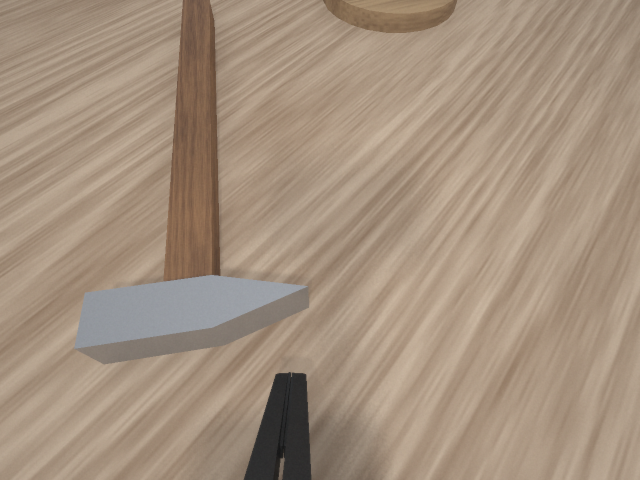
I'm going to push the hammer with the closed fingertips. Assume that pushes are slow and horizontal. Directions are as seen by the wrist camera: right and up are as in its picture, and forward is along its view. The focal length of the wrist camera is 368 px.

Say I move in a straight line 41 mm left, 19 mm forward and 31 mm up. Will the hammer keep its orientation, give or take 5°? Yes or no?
Yes
